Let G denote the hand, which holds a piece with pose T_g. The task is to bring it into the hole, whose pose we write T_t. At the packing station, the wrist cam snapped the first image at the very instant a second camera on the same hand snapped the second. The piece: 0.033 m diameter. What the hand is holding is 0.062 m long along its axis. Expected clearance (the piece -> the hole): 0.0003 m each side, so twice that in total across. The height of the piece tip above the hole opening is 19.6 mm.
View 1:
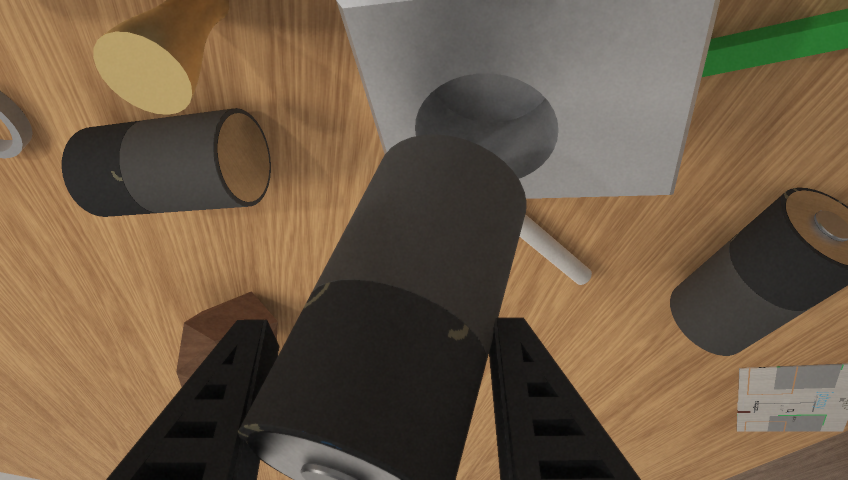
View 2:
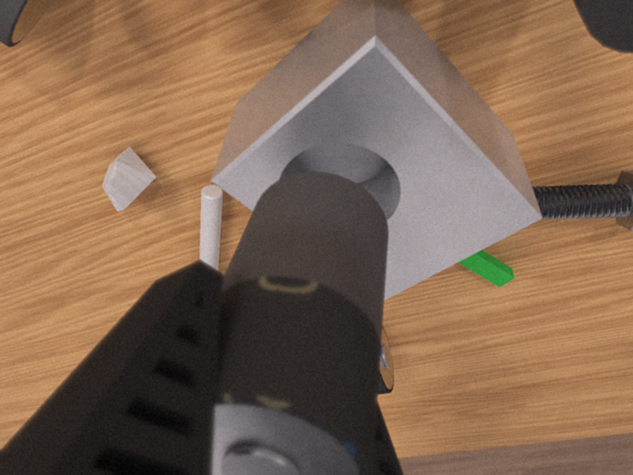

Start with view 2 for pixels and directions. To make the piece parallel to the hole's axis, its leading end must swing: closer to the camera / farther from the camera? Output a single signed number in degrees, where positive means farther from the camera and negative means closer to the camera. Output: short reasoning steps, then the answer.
If it were straight, the piece would be seen about 44° from end-on
It's seen about 36° from end-on
Its back end leans 44 - 36 = 8° closer to the camera, so its leading end points farther from the camera
Answer: -8
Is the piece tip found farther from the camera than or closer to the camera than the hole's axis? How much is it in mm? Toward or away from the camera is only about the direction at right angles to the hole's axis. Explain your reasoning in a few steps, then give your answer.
View 2: leading end at (319, 231), hole at (338, 194)
View 1: leading end at (450, 194), hole at (485, 134)
Let g be the gap along the axis, d the offset away from view 2's camera, and s the offset to the right in view 2
s ≈ -4.3 mm
In view 2 it looks 9.1 mm out along the axis: 0.64 g + 0.77 d + 0.02 s = 9.1
In view 1 it looks -6.2 mm across the axis (right is positive): 0.8 d + 0.6 s = -6.2
Solving: g = 19.8 mm, d = -4.5 mm
Answer: Closer, 4.5 mm
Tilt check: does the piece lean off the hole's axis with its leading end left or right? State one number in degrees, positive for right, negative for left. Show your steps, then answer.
Leading end at (319, 231)
50 mm back along its center line: (275, 405)
If it were straight, that would be at (302, 431)
The difference has a component of 26.8 px left
At about 5.9 px/mm, that's 26.8 / 5.9 = 4.5 mm
Its back end leans asin(4.5 / 50) = 5° that way, so its leading end points right
Answer: 5
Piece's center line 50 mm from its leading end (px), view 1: (366, 409)
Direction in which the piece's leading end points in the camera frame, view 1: [0.31, -0.74, 0.60]
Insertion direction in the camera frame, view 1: [0.14, -0.77, 0.62]
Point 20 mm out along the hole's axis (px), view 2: (336, 246)
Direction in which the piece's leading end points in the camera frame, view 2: [0.16, -0.59, 0.79]
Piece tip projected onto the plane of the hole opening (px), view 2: (323, 180)
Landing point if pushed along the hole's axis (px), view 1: (458, 134)
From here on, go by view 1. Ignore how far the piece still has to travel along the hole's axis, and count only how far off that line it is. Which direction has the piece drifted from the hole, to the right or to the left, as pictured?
It has drifted to the left.
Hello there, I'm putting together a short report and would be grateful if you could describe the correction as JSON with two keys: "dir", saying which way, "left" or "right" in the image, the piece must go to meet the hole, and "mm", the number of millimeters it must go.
{"dir": "right", "mm": 6.2}
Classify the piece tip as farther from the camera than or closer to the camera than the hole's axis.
Farther
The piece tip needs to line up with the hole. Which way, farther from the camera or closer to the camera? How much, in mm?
Closer, 0.9 mm
